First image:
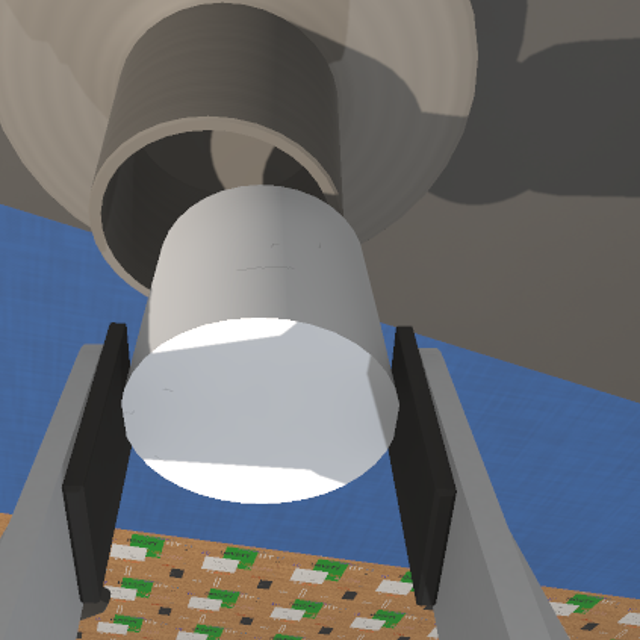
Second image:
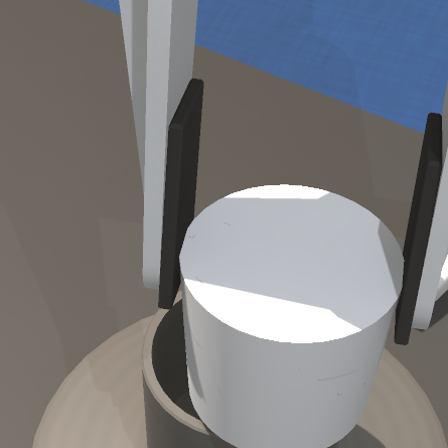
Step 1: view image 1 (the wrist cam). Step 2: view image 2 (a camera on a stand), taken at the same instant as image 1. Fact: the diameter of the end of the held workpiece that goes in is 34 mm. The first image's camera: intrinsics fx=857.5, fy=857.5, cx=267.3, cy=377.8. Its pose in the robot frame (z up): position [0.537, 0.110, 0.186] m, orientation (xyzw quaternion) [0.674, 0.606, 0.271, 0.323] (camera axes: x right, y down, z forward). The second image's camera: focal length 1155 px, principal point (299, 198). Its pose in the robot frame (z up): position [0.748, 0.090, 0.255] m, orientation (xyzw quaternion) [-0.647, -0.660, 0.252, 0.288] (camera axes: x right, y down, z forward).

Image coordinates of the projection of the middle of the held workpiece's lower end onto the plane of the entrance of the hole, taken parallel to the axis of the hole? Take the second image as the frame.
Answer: (278, 387)
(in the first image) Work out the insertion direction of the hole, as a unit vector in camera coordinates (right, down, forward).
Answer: [0.03, -0.76, 0.64]
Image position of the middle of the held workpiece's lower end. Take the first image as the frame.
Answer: (261, 272)
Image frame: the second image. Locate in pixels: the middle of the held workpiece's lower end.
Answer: (278, 383)
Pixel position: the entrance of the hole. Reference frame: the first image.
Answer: (216, 229)
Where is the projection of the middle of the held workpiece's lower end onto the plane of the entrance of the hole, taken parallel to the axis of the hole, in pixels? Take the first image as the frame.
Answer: (262, 266)
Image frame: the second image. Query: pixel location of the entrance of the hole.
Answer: (246, 350)
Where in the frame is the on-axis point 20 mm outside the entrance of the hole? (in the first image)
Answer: (206, 326)
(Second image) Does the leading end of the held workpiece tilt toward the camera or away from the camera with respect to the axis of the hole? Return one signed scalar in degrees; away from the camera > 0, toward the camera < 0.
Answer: -4
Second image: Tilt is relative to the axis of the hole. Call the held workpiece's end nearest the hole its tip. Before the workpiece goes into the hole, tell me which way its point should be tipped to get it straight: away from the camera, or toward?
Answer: Away
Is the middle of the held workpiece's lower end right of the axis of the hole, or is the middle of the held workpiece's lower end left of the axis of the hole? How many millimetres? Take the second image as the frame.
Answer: 6 mm right
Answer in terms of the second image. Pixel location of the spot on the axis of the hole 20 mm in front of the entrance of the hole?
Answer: (248, 278)
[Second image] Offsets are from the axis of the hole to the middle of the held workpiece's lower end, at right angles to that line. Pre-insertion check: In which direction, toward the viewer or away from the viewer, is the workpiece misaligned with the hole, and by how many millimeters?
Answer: Toward the viewer, 8 mm
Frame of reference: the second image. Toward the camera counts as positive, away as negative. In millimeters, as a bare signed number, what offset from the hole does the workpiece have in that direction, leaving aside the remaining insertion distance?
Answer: 8
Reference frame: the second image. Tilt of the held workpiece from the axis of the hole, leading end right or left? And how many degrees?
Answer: 2° left
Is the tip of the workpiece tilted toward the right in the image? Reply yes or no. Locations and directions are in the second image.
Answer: no
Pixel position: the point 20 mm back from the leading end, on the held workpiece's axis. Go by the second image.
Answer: (287, 304)
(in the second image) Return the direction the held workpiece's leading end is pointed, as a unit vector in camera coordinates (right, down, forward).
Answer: [-0.09, 0.75, 0.65]
